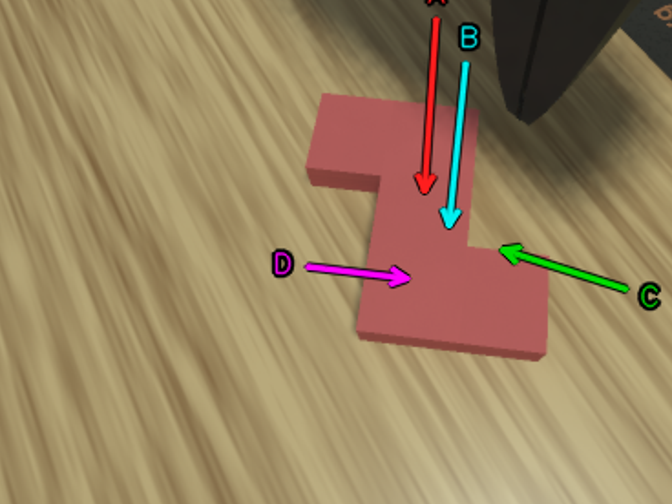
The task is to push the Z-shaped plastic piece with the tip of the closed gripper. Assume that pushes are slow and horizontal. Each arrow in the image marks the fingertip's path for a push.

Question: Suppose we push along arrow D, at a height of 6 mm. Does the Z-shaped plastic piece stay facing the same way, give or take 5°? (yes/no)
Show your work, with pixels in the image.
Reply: The push goes from (308, 266) to (406, 278).
In the image, it goes mostly right.
The center of mass is at (422, 218).
The push's line passes below the center of mass.
Pushing right, below the center of mass, turns it counterclockwise.
Answer: no
